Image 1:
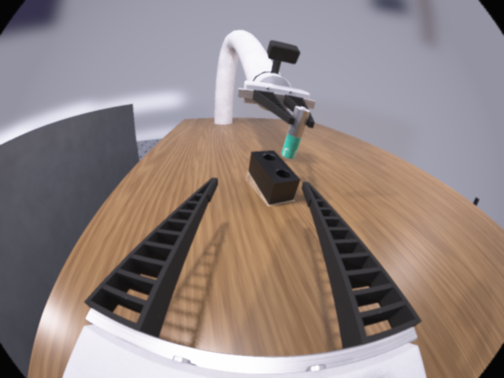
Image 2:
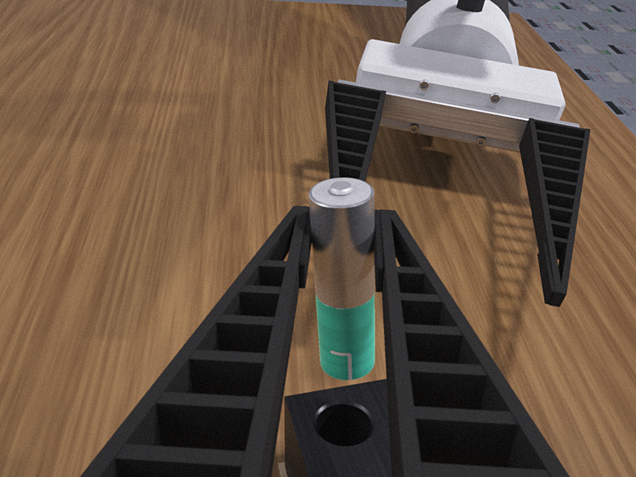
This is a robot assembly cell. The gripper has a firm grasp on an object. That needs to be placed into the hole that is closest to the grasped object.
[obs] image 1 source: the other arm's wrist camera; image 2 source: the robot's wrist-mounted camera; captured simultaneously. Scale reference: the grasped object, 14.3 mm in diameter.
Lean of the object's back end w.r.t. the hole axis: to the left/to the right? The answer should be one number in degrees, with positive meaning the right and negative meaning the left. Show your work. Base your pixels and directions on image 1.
Tip at (288, 155)
50 mm back along its center line: (302, 108)
If it were straight, that would be at (300, 108)
The difference has a component of 2.6 px to the right
At about 1.11 px/mm, that's 2.6 / 1.11 = 2.3 mm
Its back end leans asin(2.3 / 50) = 3° that way, so its tip points to the left
Final answer: 3

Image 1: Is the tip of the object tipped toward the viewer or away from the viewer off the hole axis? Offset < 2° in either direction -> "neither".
toward
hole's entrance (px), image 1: (283, 173)
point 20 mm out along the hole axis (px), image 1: (287, 157)
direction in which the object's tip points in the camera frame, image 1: [-0.20, 0.79, 0.57]
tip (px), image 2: (347, 361)
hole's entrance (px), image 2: (343, 422)
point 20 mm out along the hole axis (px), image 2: (347, 366)
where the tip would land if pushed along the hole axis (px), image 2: (343, 422)
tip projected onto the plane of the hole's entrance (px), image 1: (283, 173)
